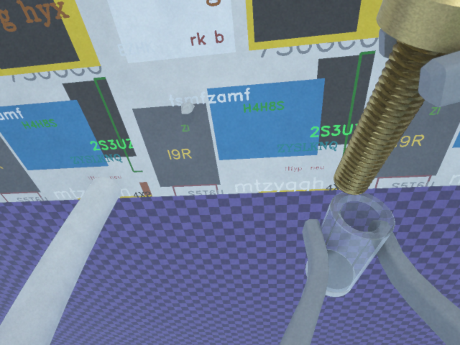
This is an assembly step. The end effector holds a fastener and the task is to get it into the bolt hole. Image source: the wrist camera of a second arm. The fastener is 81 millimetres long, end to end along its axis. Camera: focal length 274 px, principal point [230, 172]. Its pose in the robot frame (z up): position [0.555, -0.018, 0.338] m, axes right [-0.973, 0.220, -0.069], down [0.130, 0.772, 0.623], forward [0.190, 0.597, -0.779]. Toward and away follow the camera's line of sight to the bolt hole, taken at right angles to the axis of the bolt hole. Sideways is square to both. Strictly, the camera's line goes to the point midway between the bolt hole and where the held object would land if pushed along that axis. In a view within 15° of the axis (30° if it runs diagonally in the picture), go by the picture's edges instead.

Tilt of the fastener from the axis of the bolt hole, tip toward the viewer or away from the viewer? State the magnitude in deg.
6.0° away
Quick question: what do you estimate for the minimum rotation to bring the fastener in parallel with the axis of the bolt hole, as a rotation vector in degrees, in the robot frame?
[7, -2, 0]
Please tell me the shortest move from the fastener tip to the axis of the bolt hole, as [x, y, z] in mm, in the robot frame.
[-0.7, 1.8, 17.1]
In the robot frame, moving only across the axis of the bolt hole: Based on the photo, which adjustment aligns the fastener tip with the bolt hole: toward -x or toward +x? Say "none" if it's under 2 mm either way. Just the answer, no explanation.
none
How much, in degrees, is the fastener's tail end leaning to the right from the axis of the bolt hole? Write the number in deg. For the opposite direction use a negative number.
+3.6
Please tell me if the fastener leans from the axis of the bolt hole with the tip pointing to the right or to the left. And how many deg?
3.6° left
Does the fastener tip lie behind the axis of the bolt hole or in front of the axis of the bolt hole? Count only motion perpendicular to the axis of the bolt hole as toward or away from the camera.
behind
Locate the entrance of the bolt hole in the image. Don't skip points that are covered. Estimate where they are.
[361, 212]
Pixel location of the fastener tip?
[350, 181]
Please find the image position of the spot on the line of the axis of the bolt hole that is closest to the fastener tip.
[362, 211]
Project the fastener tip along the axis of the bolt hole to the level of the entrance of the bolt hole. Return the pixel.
[349, 183]
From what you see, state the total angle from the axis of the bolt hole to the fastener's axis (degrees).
7.0
